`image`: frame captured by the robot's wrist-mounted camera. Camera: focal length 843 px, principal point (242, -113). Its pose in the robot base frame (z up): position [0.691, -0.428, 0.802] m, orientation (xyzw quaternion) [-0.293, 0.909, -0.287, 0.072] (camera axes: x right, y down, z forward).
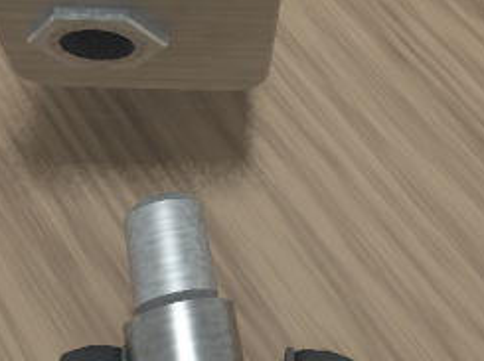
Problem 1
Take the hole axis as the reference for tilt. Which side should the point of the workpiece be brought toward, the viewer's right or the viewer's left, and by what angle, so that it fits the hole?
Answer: The viewer's right, 12°
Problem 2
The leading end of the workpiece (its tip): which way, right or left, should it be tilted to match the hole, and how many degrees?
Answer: Right, 12°
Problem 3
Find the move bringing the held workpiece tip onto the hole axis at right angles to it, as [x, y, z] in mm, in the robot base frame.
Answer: [8.5, 5.8, 4.0]
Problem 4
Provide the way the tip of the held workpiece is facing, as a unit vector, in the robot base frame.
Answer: [0.73, -0.68, -0.09]
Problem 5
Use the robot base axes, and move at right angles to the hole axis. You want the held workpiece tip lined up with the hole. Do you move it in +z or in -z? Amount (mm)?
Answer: 4 mm +z
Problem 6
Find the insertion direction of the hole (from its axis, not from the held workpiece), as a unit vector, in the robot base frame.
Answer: [0.56, -0.83, 0.00]
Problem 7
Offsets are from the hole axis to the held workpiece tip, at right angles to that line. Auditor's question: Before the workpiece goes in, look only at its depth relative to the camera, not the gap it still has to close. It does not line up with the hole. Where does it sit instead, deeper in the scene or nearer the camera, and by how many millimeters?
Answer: Deeper in the scene, 3 mm
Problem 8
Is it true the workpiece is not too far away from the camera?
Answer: No
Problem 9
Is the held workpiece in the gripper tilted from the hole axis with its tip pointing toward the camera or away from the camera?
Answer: away
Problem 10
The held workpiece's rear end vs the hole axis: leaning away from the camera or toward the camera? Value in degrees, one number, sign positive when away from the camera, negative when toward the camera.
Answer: -6
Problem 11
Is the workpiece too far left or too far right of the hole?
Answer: right
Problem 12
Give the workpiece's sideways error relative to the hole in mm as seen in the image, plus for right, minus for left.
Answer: +11 mm
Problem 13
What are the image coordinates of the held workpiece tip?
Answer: (161, 202)
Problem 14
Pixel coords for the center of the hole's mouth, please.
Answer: (97, 45)
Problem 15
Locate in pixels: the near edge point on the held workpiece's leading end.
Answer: (162, 192)
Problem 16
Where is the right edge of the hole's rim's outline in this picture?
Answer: (134, 48)
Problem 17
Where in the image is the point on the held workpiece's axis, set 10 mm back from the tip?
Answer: (173, 282)
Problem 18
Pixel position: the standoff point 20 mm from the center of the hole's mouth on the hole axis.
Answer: (79, 190)
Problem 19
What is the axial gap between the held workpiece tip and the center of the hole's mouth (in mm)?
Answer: 20
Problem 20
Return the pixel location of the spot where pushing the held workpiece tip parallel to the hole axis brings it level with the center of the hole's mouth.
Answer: (171, 58)
